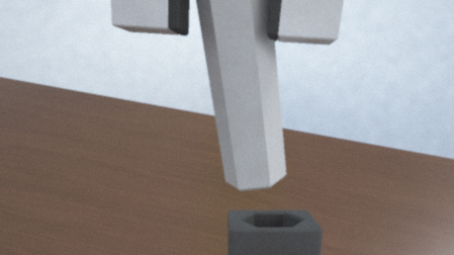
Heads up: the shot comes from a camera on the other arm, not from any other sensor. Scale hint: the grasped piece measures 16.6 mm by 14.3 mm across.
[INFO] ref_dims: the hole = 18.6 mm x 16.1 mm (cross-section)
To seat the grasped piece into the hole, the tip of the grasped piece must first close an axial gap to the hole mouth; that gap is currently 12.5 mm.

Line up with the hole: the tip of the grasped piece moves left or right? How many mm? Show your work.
Leading end at (255, 180), hole at (271, 218)
Gap along the axis ≈ 12.5 mm
Pushed straight in, it lands at (254, 224)
Its miss has a component of 16.6 px left
Scale that way ≈ 3.46 px/mm
Offset = 16.6 / 3.46 = 4.8 mm
Answer: Right, 4.8 mm
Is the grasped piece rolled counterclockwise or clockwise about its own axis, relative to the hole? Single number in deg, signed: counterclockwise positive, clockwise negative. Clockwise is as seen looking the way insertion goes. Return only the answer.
-7
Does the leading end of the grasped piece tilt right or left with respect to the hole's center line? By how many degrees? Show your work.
Leading end at (255, 180)
30 mm back along its center line: (240, 61)
If it were straight, that would be at (258, 59)
The difference has a component of 16.8 px left
At about 4.14 px/mm, that's 16.8 / 4.14 = 4.1 mm
Its tail end leans asin(4.1 / 30) = 8° that way, so its leading end points right
Answer: Right, 8°
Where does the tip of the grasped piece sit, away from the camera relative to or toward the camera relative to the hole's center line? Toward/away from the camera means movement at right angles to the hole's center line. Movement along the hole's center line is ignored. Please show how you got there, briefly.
Leading end at (255, 180), hole at (271, 218)
Gap along the axis ≈ 12.5 mm
Pushed straight in, it lands at (254, 224)
Its miss has a component of 6.3 px toward the camera
Scale that way ≈ 0.92 px/mm
Offset = 6.3 / 0.92 = 6.8 mm
Answer: Toward
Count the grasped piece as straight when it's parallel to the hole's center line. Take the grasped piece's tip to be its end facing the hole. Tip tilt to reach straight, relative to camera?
11° toward the camera.
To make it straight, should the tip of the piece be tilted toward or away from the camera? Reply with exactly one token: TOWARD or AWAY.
TOWARD
